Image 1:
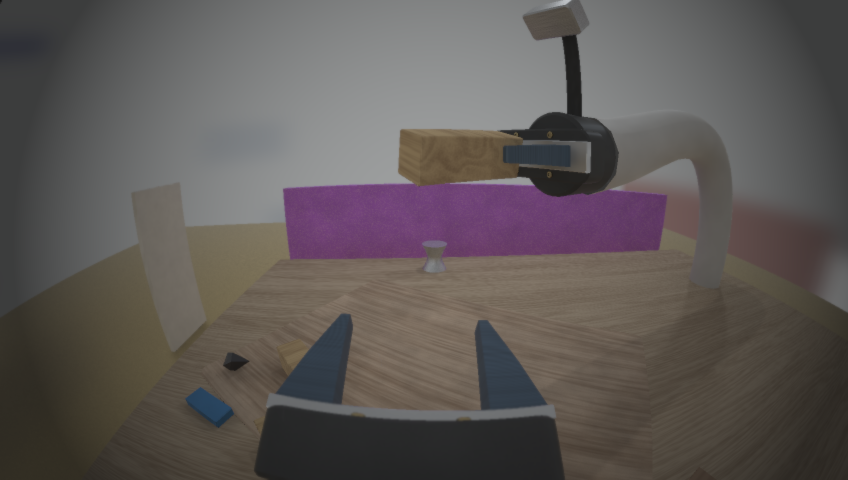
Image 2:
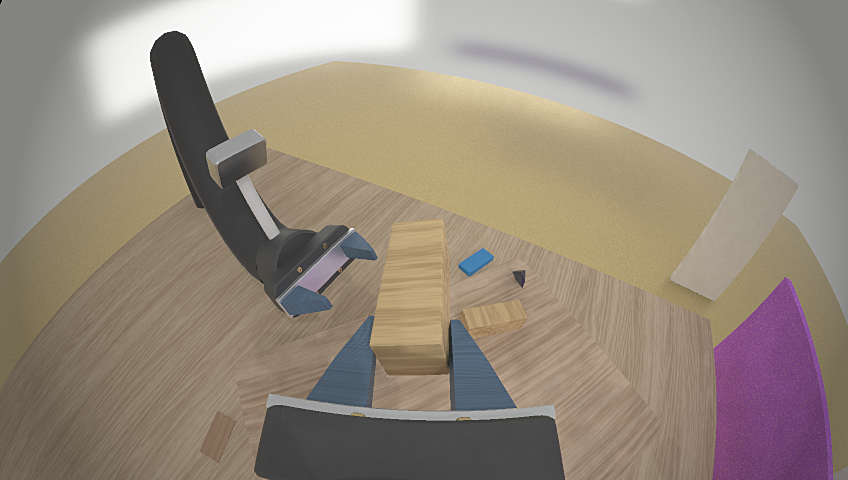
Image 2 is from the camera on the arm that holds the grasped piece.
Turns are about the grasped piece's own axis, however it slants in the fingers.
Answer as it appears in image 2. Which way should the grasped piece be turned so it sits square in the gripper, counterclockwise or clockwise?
clockwise

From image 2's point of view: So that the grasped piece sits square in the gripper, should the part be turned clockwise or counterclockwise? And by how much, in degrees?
clockwise, 13 deg

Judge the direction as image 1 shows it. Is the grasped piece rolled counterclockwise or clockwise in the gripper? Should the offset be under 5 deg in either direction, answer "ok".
clockwise

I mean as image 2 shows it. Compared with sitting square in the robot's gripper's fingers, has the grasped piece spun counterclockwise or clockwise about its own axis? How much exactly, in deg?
counterclockwise, 13 deg
